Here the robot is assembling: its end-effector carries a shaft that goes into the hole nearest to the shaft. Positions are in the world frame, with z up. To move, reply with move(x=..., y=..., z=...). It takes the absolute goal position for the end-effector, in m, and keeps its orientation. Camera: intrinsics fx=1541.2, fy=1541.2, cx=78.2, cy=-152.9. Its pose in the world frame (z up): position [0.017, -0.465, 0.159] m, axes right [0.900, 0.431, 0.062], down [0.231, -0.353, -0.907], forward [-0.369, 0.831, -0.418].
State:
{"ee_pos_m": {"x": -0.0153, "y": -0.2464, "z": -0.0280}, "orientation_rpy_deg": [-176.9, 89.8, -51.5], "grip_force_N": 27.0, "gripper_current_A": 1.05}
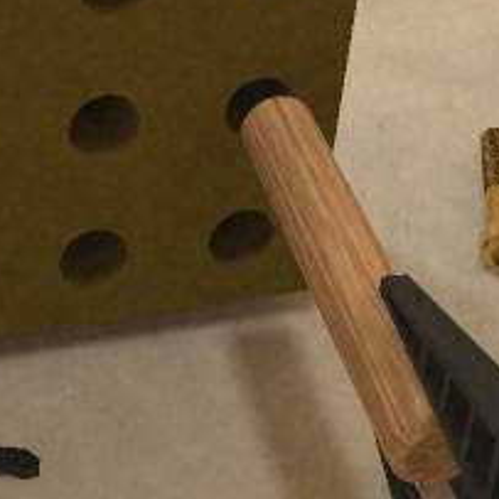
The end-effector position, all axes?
{"x": -0.0153, "y": -0.2464, "z": -0.0280}
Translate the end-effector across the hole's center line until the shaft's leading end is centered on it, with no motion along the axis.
move(x=-0.0153, y=-0.2464, z=-0.0299)
